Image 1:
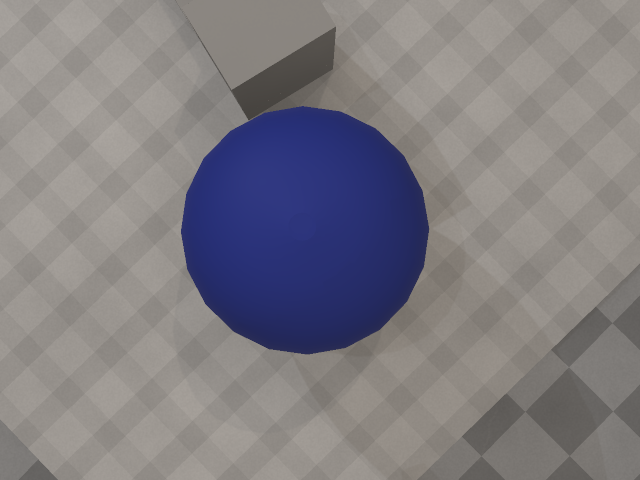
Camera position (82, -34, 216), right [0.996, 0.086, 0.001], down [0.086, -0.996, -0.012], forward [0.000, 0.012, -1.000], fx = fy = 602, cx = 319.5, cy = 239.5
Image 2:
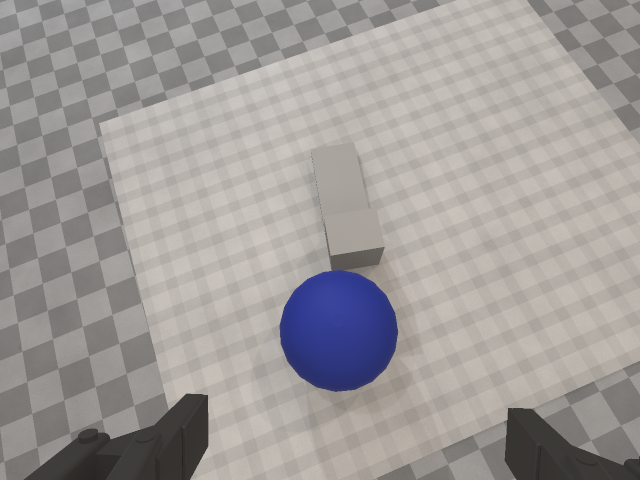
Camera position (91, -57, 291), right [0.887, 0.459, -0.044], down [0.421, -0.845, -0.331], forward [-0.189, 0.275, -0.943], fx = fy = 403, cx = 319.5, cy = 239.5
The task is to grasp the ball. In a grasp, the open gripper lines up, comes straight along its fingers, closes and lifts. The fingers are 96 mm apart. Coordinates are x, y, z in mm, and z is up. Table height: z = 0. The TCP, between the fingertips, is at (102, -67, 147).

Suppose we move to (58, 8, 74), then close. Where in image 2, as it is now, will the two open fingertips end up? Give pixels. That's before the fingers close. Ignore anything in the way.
(252, 243) and (422, 247)

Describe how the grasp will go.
The fingers miss it, and close on air.

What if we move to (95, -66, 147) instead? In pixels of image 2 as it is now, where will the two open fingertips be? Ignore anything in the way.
(191, 406) and (484, 420)

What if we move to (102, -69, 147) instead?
(205, 425) and (504, 439)

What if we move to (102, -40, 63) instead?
(282, 357) and (461, 364)

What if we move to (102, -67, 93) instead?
(243, 409) and (457, 418)
